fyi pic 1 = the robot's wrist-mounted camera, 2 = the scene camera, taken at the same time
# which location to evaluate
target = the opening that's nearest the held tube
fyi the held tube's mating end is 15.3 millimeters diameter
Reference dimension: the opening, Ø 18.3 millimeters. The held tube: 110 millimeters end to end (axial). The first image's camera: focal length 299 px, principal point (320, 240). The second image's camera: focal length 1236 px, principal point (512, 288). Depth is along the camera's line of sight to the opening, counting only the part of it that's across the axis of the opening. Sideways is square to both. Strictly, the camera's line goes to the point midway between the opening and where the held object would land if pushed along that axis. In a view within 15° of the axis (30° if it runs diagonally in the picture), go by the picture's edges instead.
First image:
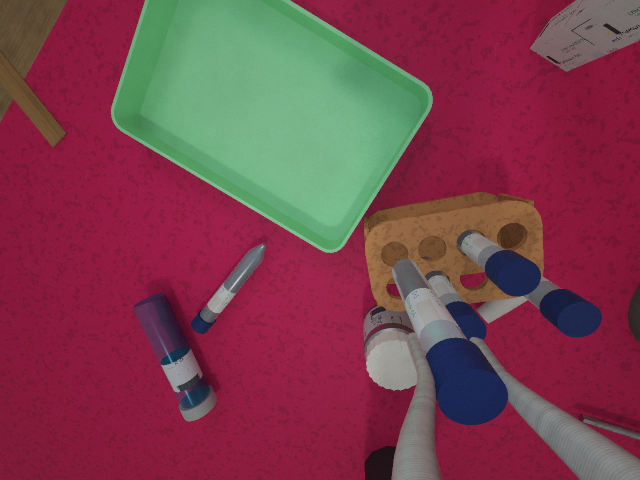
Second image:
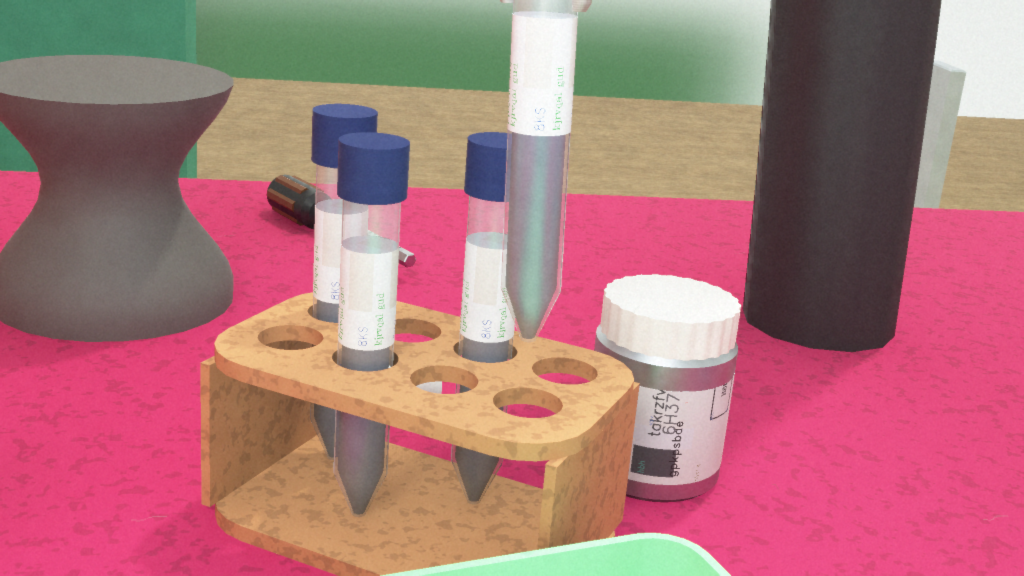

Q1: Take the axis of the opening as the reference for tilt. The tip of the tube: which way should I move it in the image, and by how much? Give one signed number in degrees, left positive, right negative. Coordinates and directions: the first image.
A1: -2.3°
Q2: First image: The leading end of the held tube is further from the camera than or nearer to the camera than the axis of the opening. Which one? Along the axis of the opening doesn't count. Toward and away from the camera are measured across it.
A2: Further
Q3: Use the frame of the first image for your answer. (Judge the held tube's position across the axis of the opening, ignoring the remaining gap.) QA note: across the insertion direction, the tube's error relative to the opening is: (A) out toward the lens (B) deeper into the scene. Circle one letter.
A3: B
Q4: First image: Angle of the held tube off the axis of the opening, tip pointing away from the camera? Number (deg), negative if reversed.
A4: -1.0
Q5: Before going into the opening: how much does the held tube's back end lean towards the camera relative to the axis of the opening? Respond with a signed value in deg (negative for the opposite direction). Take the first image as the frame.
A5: -1.0
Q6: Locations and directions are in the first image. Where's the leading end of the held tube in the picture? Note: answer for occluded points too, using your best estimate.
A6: (400, 263)
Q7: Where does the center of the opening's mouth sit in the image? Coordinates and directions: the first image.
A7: (394, 254)
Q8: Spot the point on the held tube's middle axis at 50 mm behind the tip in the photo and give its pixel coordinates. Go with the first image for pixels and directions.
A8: (419, 299)
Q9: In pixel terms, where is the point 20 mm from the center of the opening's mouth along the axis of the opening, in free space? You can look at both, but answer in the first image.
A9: (398, 264)
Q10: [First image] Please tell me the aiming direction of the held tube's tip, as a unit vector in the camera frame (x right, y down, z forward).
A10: [0.08, -0.26, 0.96]
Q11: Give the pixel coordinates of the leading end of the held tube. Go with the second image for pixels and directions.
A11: (528, 339)
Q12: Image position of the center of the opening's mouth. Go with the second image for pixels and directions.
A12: (527, 402)
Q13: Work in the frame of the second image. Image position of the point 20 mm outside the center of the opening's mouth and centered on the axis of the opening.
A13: (534, 331)
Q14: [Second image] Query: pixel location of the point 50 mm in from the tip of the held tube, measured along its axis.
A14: (538, 148)
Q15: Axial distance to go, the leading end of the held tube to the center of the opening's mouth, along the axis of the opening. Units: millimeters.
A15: 16.9 mm
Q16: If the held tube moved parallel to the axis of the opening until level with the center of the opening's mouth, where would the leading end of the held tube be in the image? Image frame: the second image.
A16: (522, 399)
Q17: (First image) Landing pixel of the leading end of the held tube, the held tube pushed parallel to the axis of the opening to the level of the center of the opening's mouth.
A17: (397, 255)
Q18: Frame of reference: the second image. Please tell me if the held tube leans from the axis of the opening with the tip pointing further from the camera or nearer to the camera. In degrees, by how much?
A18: Nearer, 1.4°
